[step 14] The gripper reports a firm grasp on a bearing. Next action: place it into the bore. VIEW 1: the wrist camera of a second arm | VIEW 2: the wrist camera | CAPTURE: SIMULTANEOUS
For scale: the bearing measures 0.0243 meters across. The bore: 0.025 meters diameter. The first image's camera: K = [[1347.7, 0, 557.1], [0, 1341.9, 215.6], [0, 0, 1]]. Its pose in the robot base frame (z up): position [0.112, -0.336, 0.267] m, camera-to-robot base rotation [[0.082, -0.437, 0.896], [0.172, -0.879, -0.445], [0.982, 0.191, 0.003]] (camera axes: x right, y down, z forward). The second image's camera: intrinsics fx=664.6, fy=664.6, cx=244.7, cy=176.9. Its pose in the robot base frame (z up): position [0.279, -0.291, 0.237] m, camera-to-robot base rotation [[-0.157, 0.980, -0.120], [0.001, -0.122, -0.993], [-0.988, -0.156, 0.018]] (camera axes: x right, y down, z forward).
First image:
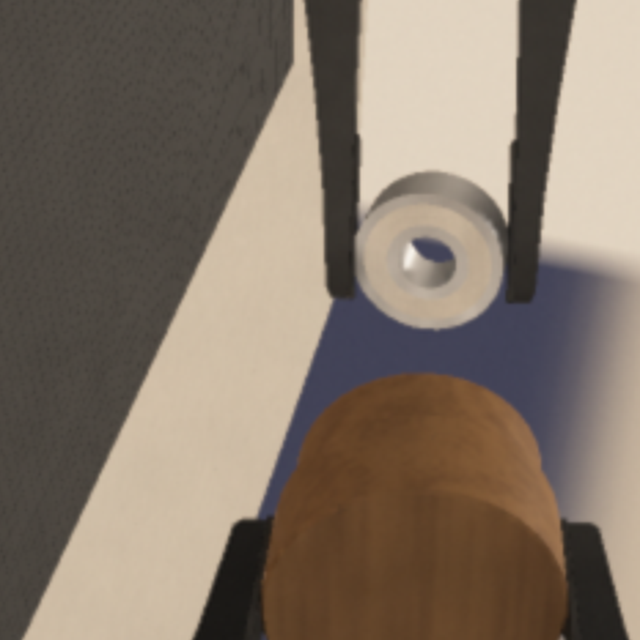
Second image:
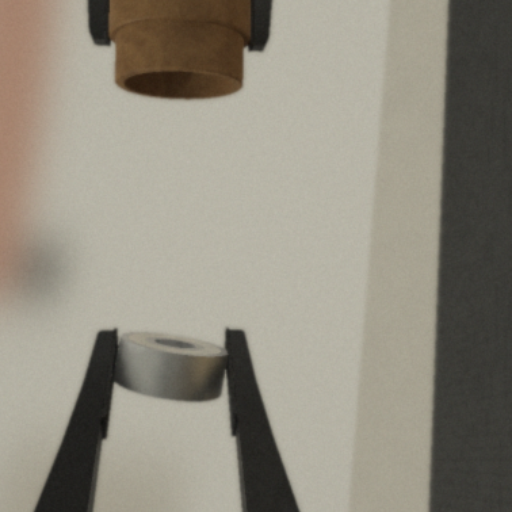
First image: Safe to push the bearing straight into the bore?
No. Tilt the bearing's tail end 9° left, pivoting on its leading end. Move the bearing 3 mm to the near side. Then guide it straight in.

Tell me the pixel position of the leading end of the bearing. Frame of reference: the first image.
(427, 262)

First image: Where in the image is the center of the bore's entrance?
(420, 472)

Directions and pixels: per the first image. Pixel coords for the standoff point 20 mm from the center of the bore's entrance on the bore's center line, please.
(423, 380)

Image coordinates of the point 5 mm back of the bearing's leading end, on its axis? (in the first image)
(432, 249)

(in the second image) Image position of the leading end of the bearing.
(175, 343)

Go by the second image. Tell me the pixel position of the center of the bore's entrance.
(179, 85)

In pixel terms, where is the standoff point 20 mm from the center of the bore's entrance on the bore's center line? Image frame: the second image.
(177, 173)

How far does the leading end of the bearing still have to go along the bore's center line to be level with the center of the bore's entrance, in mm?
58 mm

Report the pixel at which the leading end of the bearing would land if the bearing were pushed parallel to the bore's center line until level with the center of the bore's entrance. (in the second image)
(179, 88)

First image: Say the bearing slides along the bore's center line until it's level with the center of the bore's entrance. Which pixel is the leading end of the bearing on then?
(419, 490)
